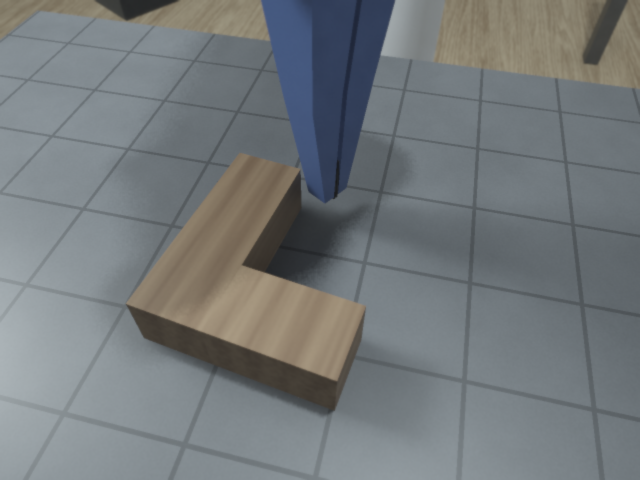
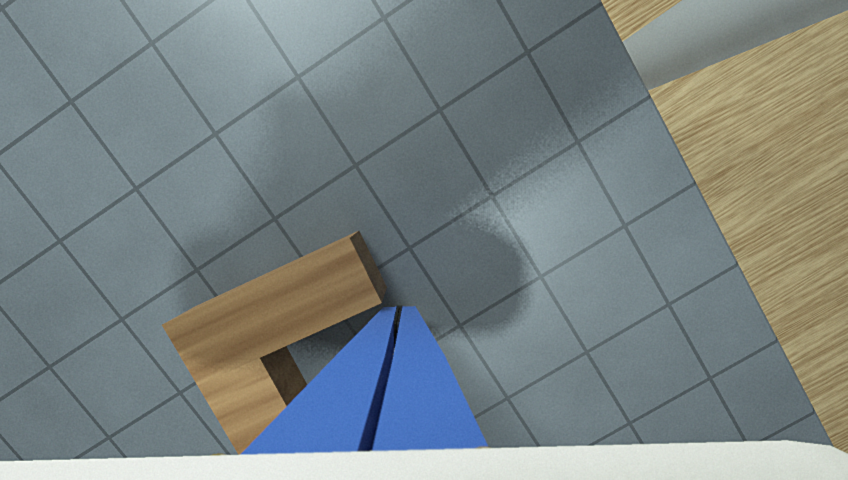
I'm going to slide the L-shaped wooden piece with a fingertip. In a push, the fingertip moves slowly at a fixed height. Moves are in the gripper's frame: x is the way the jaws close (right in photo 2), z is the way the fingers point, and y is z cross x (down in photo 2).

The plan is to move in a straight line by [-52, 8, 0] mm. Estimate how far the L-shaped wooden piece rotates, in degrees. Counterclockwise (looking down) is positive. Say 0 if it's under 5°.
11
